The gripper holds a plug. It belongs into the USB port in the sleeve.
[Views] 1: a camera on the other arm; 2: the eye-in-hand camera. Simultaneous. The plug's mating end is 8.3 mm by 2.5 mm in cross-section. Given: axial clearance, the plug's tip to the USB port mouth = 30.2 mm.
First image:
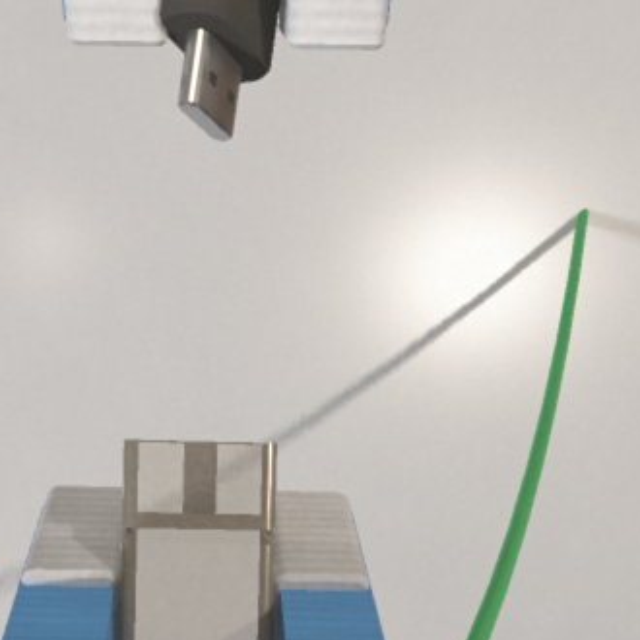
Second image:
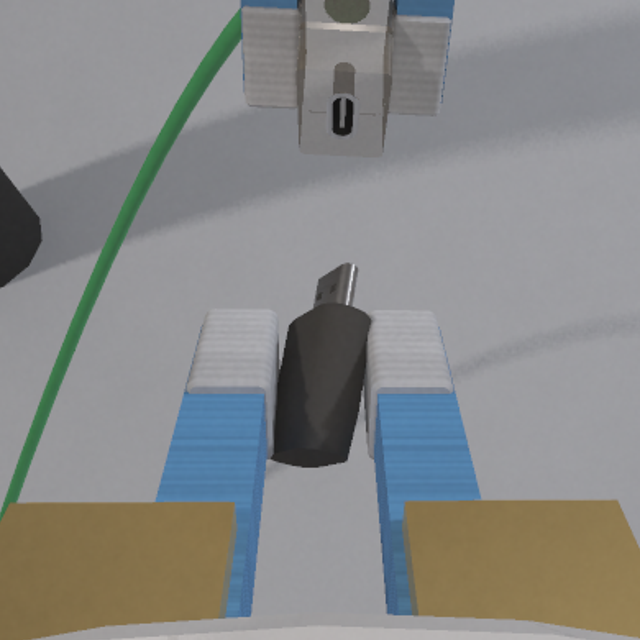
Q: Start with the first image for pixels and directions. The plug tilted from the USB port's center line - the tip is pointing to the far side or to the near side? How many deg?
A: 1 degree to the near side

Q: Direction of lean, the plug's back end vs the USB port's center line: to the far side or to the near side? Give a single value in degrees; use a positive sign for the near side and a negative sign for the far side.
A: -1

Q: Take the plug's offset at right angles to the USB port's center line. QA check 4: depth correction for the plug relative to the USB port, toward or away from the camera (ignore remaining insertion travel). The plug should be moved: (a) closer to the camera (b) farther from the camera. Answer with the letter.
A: b

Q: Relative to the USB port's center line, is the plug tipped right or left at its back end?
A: Right

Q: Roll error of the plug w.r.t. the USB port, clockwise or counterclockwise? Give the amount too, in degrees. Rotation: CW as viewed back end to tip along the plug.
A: 30 degrees clockwise

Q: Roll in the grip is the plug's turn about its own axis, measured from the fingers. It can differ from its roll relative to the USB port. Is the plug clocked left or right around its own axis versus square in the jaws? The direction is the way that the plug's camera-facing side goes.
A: Left
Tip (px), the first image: x=205, y=123
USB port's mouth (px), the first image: x=200, y=442
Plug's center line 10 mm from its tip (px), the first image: x=220, y=18
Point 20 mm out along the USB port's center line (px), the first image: x=205, y=244
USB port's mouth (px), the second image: x=342, y=117
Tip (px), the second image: x=338, y=273
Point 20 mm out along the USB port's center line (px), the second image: x=338, y=226
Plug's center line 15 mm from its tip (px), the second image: x=319, y=379
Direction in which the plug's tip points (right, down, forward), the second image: [0.14, -0.91, 0.39]
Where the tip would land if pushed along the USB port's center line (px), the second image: x=345, y=96
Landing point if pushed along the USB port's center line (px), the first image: x=198, y=441
